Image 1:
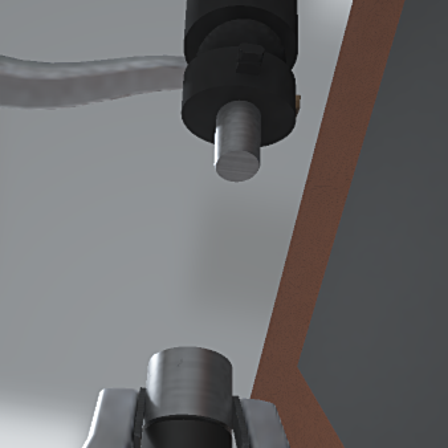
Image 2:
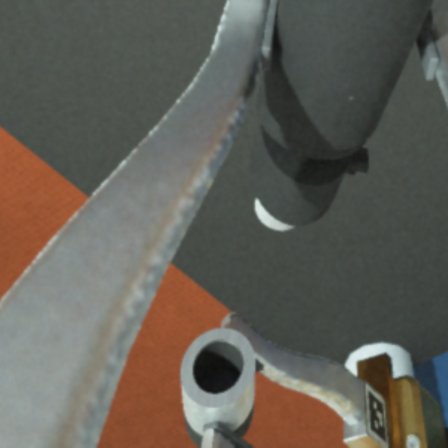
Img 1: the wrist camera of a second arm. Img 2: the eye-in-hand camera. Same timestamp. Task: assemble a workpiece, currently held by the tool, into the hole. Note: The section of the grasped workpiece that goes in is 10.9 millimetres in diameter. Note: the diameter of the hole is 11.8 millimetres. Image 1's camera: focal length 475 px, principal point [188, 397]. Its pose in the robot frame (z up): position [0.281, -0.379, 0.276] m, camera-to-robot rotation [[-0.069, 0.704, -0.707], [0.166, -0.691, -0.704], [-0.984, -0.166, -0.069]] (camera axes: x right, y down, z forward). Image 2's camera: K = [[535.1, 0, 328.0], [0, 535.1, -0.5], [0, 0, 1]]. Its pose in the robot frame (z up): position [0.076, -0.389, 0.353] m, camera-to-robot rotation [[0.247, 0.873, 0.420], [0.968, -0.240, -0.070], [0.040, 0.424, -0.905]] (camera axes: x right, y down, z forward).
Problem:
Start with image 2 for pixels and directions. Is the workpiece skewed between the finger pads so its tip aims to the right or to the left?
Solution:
left

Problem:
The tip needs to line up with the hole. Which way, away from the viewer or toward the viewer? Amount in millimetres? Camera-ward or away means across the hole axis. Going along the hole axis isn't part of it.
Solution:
toward, 6.4 mm

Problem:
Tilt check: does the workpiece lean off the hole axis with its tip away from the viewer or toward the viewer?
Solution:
away
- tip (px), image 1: [237, 166]
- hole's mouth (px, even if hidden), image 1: [190, 368]
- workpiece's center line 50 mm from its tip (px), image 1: [241, 6]
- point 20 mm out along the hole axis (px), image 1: [193, 294]
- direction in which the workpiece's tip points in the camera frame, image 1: [-0.05, 0.97, -0.25]
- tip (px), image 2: [279, 209]
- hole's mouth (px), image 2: [218, 365]
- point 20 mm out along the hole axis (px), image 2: [217, 319]
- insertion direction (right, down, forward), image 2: [-0.08, 0.87, 0.49]
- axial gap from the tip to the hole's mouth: 48.8 mm
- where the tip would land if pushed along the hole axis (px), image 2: [272, 335]
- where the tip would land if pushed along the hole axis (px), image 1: [237, 340]
